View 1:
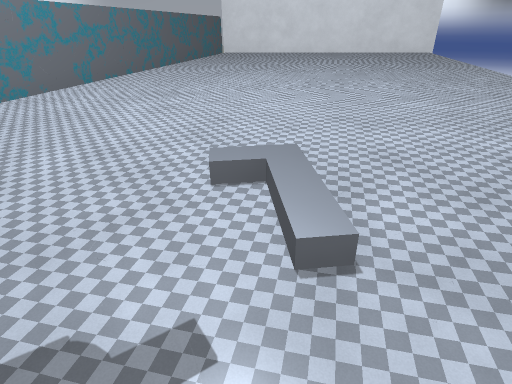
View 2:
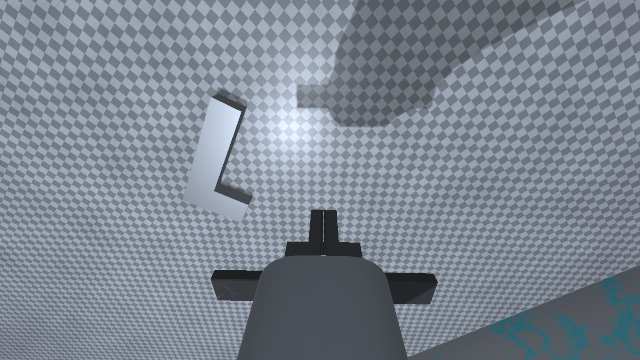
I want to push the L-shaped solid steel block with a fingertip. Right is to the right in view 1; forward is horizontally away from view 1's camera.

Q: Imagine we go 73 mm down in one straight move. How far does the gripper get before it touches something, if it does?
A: All the way
